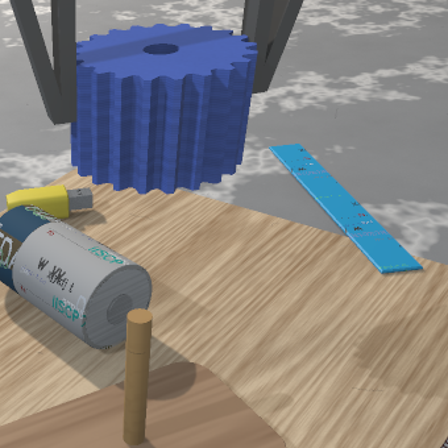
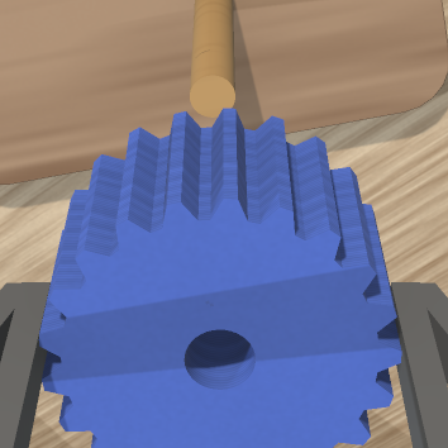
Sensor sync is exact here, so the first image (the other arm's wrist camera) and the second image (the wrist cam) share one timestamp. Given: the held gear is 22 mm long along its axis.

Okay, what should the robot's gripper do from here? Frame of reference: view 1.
Shift the held gear 1.6 mm to the left and 0.9 mm away from the viewer. Then slide it straight on.
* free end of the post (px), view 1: (139, 315)
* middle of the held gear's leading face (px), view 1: (155, 156)
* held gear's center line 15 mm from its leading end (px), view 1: (159, 84)
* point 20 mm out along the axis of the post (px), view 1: (143, 248)
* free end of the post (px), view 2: (212, 96)
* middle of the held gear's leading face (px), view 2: (220, 253)
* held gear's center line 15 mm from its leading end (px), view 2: (220, 323)
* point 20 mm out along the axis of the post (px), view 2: (211, 156)
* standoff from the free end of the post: 43.4 mm
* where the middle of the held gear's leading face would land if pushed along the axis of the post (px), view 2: (220, 105)
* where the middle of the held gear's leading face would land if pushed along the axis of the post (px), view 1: (145, 318)
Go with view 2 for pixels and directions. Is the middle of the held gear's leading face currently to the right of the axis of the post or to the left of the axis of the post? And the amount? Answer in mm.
1.1 mm right
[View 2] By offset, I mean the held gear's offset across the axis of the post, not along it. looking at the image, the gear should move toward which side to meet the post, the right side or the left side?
the left side
